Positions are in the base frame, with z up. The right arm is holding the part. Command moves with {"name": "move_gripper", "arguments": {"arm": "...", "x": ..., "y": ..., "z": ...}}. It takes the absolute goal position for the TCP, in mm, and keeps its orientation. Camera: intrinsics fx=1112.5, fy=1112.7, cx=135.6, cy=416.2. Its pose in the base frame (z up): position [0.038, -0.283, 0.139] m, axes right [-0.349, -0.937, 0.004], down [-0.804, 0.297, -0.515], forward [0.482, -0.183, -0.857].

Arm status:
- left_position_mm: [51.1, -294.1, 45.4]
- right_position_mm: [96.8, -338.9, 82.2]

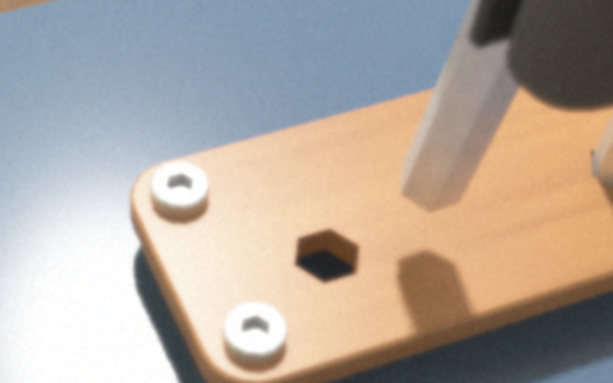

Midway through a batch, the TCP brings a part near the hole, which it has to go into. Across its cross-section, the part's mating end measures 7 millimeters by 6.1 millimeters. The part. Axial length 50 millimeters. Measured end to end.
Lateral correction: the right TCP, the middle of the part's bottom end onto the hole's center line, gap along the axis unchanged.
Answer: {"name": "move_gripper", "arguments": {"arm": "right", "x": 97.4, "y": -328.8, "z": 82.2}}
